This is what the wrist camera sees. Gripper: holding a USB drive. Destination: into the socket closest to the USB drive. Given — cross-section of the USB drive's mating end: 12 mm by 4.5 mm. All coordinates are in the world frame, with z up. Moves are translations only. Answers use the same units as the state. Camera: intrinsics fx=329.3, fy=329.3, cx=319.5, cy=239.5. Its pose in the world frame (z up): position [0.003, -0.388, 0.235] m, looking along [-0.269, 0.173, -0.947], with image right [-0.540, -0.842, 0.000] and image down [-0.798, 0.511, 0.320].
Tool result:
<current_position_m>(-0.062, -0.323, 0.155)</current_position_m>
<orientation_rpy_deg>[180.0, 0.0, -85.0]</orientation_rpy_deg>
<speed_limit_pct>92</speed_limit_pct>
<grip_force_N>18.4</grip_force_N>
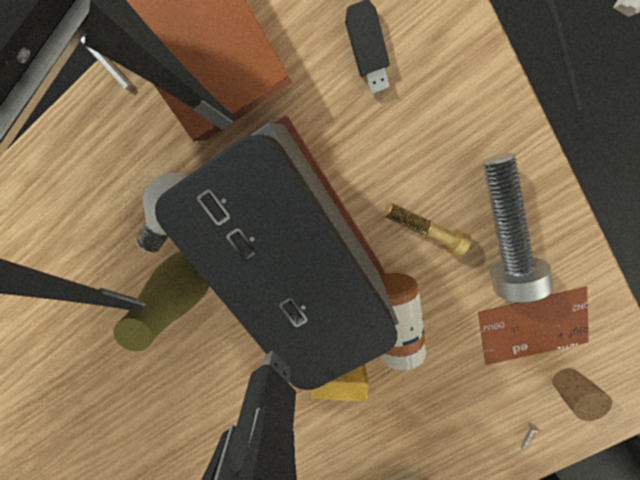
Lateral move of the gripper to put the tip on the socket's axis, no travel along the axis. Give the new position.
(-0.055, -0.334, 0.155)
